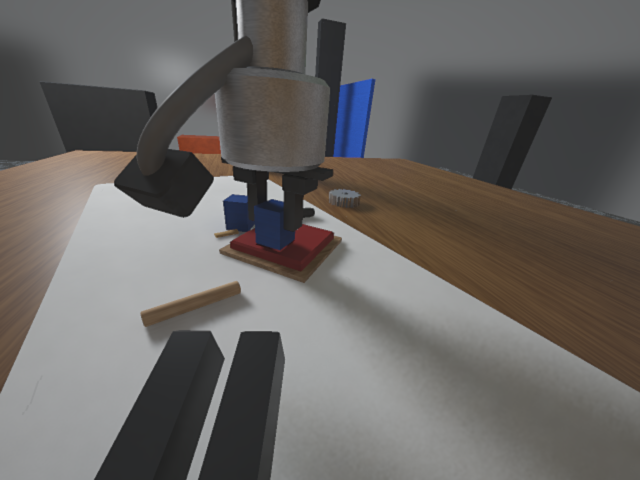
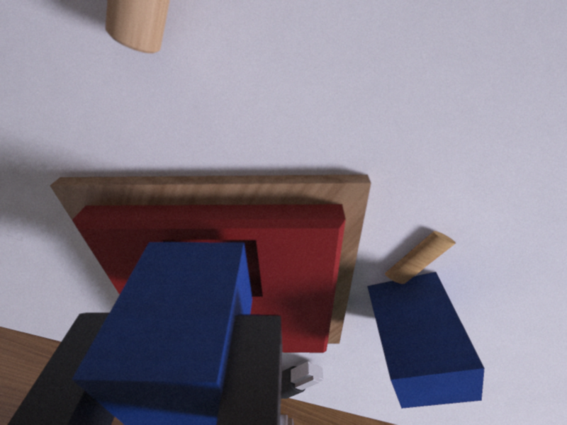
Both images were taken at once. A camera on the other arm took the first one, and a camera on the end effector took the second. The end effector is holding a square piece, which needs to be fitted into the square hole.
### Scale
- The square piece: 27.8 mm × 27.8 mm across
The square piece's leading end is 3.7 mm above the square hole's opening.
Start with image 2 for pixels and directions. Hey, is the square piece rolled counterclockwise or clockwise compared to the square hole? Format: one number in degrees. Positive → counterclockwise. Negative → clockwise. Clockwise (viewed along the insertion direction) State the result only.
0
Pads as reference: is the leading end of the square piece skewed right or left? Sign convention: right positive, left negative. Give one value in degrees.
0
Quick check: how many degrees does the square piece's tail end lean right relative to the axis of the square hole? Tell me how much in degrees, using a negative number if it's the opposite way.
0
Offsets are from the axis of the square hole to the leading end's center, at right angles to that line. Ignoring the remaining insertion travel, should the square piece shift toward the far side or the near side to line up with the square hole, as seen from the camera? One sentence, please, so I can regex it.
It should shift toward the far side.
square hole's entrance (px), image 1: (275, 242)
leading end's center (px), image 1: (275, 240)
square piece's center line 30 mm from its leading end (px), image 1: (275, 212)
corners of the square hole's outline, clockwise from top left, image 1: (255, 244), (271, 233), (295, 240), (280, 252)
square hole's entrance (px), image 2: (217, 270)
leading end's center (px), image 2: (205, 273)
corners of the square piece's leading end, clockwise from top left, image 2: (149, 242), (243, 242), (252, 299), (173, 298)
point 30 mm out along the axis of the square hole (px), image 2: (192, 362)
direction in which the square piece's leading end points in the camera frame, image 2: [0.03, -0.62, 0.78]
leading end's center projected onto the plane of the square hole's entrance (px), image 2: (208, 264)
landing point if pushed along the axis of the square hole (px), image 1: (275, 244)
